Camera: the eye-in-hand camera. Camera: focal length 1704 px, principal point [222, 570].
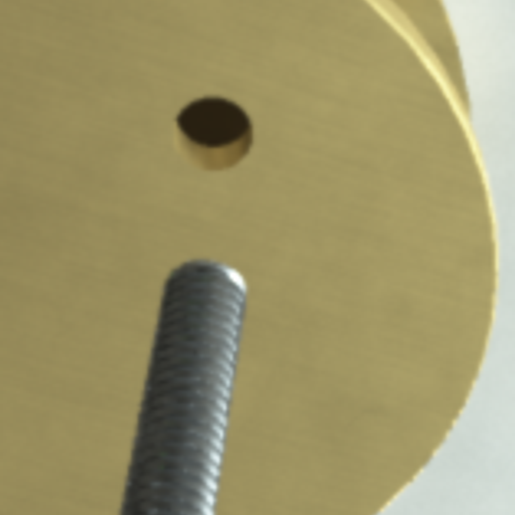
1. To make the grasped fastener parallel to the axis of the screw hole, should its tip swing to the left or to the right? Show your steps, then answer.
Tip at [205, 289]
20 mm back along its center line: [179, 445]
If it were straight, that would be at [201, 414]
The difference has a component of 21.4 px to the left
At about 11.63 px/mm, that's 21.4 / 11.63 = 1.8 mm
Its back end leans asin(1.8 / 20) = 5° that way, so its tip points to the right
So: Left
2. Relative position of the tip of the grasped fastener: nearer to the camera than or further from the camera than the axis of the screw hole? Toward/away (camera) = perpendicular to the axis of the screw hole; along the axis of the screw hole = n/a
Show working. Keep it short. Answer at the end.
Tip at [205, 289], screw hole at [212, 134]
Gap along the axis ≈ 36.5 mm
Pushed straight in, it lands at [212, 112]
Its miss has a component of 21.5 px nearer to the camera
Scale that way ≈ 8.37 px/mm
Offset = 21.5 / 8.37 = 2.6 mm
So: Nearer
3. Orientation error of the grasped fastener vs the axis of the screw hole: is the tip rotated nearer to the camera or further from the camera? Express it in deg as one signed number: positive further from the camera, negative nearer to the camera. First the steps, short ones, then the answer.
If it were straight, the grasped fastener would be seen about 32° from end-on
It's seen about 43° from end-on
Its back end leans 43 - 32 = 11° further from the camera, so its tip points nearer to the camera
So: -11
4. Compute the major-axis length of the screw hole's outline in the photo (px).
80 px
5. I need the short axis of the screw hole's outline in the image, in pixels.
74 px
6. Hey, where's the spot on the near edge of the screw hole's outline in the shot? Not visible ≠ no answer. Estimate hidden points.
[214, 96]
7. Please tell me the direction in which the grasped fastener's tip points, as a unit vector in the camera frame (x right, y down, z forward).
[0.11, -0.78, 0.62]
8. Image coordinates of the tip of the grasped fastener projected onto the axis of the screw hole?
[206, 312]
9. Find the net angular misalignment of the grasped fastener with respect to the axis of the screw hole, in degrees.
12 deg
